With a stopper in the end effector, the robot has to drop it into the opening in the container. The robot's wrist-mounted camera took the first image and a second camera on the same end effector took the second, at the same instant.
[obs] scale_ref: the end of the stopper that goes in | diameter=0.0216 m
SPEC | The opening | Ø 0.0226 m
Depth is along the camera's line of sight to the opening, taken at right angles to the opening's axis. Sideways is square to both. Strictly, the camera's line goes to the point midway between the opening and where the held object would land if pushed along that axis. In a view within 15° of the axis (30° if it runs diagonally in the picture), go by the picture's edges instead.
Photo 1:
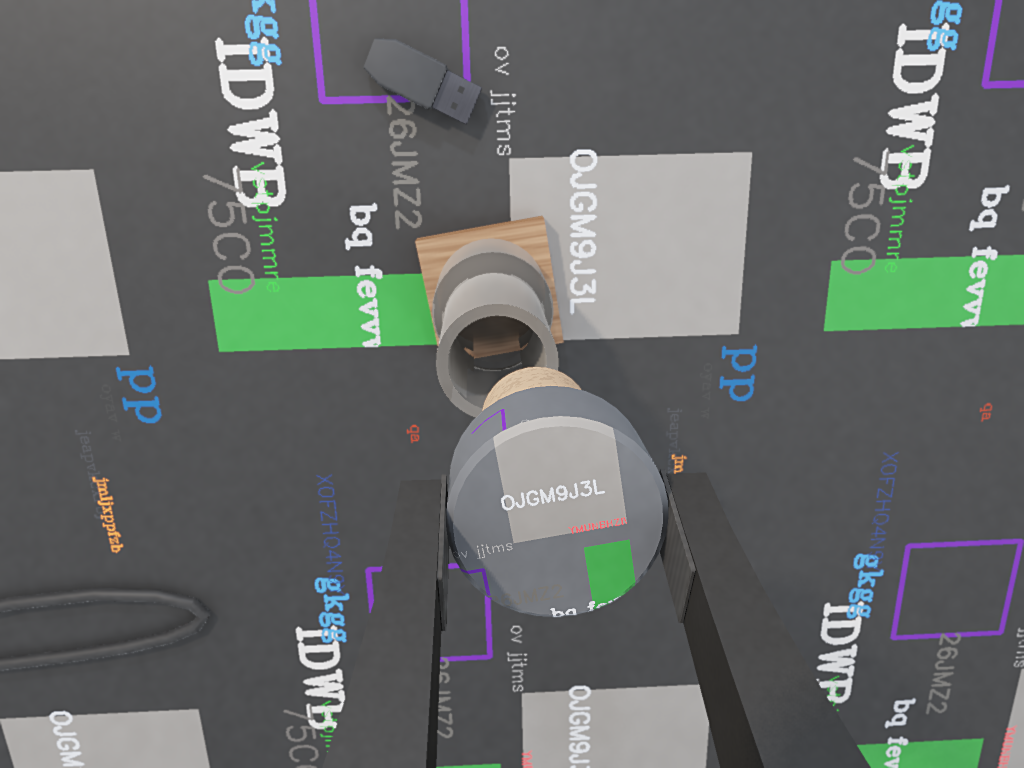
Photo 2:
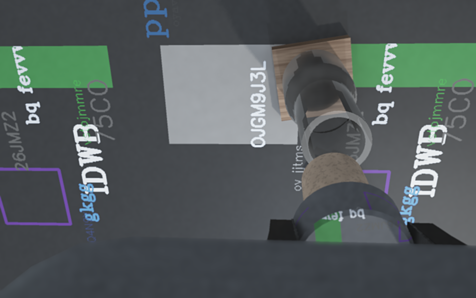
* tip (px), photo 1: (535, 419)
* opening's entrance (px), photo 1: (497, 364)
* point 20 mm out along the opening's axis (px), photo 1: (499, 392)
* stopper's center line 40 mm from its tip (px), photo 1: (558, 522)
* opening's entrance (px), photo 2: (336, 143)
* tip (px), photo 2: (332, 179)
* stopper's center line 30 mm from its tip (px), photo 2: (347, 235)
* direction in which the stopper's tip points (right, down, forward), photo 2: [0.05, -0.44, 0.89]
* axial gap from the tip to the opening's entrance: 32 mm
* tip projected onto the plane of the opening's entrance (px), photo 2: (320, 140)
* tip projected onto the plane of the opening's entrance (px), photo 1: (525, 369)
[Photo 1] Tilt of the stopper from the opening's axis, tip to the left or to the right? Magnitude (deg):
left, 0.1 degrees
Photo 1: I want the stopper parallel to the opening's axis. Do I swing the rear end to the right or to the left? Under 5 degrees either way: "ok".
ok
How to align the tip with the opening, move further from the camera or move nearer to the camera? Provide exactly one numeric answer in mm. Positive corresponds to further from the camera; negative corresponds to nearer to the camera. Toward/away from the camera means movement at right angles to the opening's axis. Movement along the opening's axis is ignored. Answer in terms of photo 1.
-2
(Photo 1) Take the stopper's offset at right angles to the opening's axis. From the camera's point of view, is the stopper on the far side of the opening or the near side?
The far side
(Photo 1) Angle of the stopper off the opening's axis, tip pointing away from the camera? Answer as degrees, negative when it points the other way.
0.7
